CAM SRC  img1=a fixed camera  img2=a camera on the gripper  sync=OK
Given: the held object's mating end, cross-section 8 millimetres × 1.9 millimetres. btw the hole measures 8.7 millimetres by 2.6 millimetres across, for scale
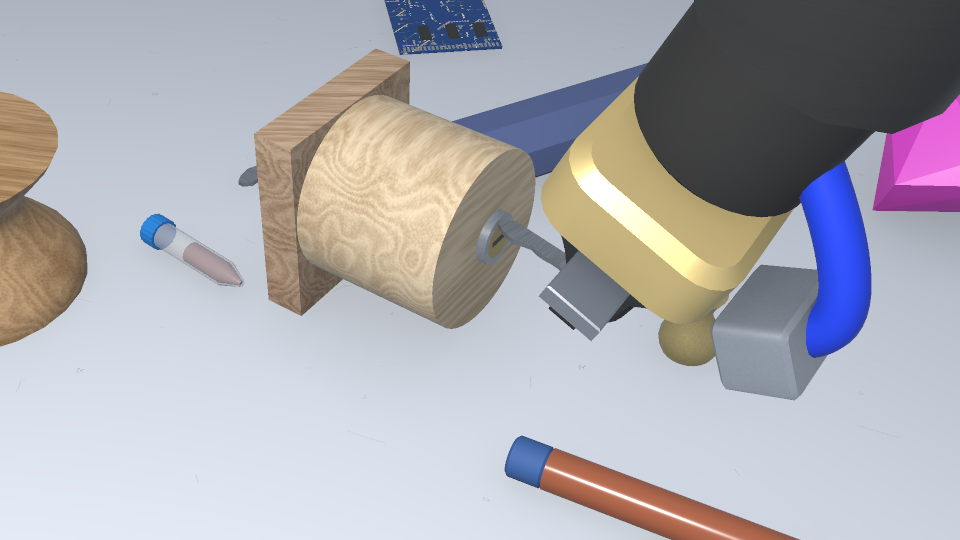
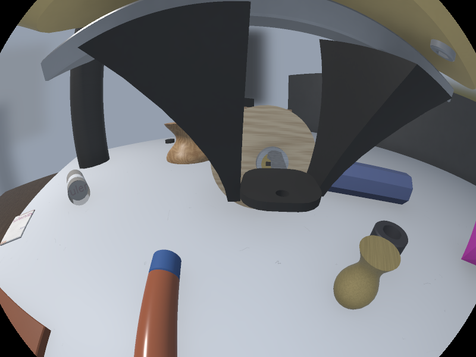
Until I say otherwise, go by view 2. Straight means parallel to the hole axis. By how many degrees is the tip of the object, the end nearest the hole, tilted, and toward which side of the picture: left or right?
11° to the right

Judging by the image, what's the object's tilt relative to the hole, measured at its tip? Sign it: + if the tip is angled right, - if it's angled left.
11°

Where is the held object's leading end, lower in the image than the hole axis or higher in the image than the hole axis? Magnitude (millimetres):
7.1 mm higher

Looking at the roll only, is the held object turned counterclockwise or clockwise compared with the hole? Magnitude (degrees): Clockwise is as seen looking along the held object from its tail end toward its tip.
1° counterclockwise

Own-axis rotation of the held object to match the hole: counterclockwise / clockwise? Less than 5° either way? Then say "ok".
ok

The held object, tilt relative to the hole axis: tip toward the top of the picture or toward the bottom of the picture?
Up

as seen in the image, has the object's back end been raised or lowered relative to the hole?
it's been lowered.
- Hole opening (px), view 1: (498, 239)
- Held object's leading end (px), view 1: (500, 223)
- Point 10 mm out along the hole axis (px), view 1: (523, 250)
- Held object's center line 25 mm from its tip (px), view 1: (556, 259)
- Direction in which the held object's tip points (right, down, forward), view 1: [-0.73, -0.50, 0.47]
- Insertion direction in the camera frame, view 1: [-0.85, -0.38, 0.38]
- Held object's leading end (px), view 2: (273, 152)
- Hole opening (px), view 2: (272, 163)
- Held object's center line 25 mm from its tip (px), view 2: (276, 167)
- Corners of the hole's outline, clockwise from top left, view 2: (265, 161), (280, 161), (279, 166), (265, 165)
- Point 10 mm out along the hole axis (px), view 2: (277, 169)
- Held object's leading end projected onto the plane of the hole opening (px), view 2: (273, 152)
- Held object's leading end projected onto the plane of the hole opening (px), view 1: (499, 223)
